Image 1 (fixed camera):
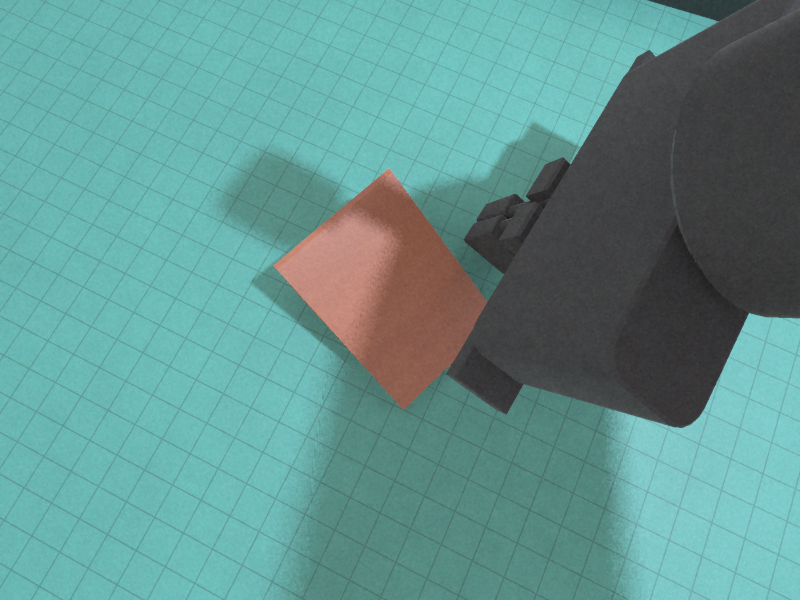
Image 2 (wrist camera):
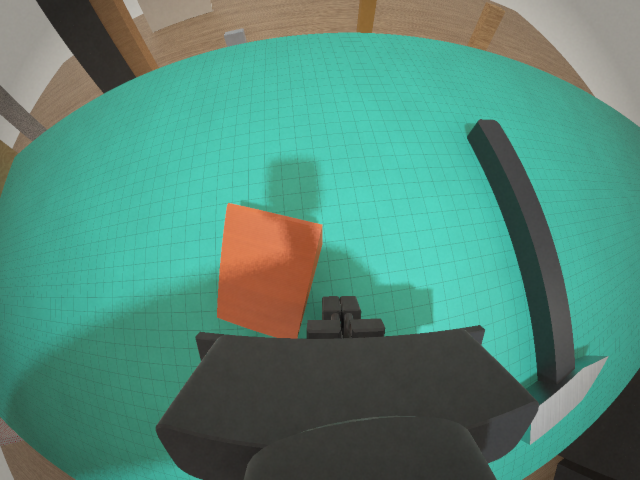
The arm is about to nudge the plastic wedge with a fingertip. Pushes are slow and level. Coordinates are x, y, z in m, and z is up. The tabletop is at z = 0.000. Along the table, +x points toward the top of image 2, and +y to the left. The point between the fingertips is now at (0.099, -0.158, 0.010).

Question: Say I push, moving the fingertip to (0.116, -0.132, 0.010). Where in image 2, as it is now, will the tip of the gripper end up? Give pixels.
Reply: (295, 286)

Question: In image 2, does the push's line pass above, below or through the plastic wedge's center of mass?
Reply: Through it

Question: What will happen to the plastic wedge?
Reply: It slides along with almost no turn.
